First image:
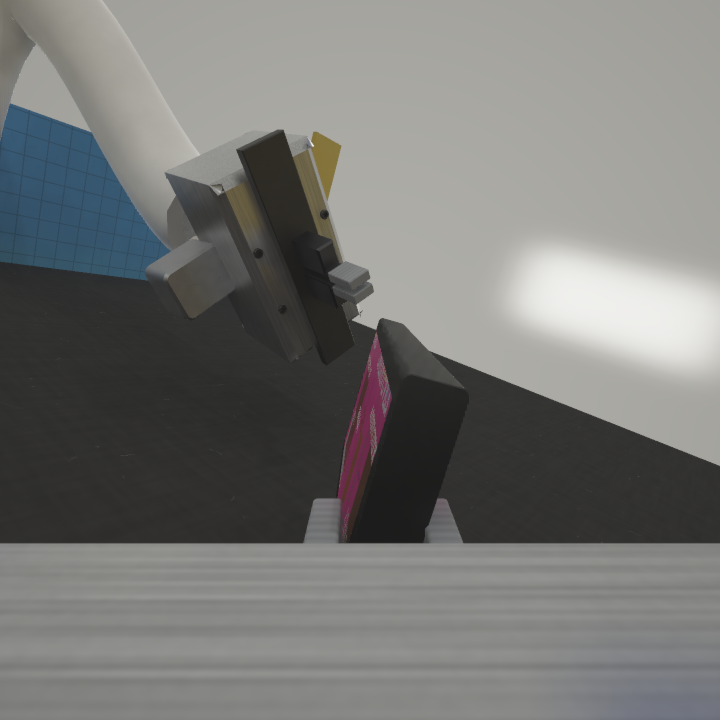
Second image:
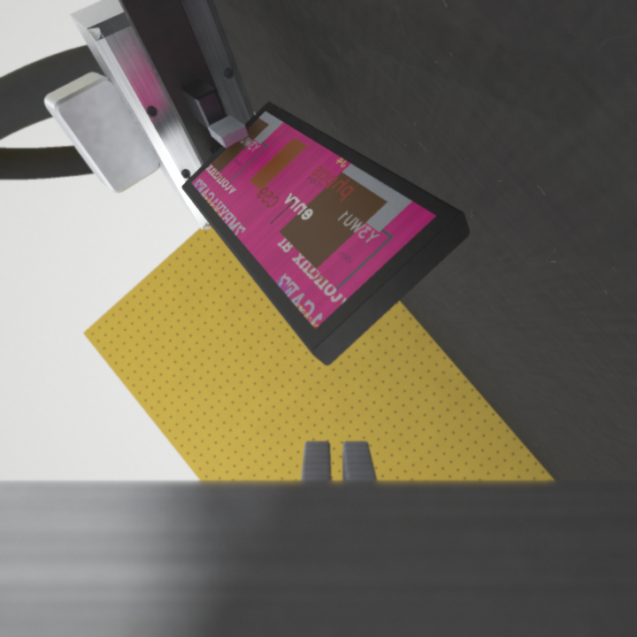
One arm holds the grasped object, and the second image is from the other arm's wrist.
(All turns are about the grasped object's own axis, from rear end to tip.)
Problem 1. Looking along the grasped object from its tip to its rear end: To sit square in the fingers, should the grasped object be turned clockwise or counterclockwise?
Clockwise
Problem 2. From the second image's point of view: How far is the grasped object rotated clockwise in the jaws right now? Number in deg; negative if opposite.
-16
